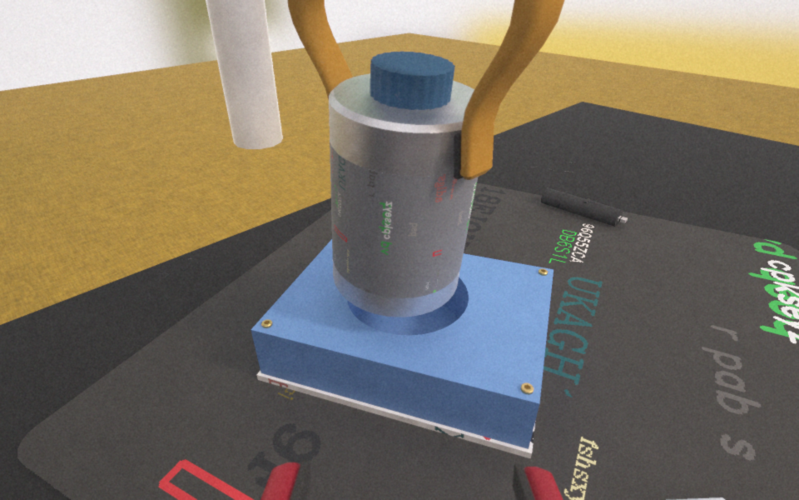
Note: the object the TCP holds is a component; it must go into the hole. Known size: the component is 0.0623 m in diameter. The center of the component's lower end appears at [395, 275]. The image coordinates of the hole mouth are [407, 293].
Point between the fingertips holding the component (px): [404, 155]
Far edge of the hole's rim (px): [407, 259]
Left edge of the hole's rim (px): [347, 293]
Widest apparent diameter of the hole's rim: 122 px
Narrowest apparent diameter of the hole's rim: 75 px
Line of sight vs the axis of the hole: 52°
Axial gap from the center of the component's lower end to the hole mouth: 15.5 mm
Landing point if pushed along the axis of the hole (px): [395, 299]
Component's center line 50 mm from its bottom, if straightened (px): [394, 183]

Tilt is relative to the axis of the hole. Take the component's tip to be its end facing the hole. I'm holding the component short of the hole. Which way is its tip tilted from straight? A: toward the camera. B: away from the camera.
B

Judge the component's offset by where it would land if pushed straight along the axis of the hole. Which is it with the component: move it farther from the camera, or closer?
Move it farther from the camera, 5.5 mm.

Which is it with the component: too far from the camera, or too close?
Too close to the camera, 5.5 mm.

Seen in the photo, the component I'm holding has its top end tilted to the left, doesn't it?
No

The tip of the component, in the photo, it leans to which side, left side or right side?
left
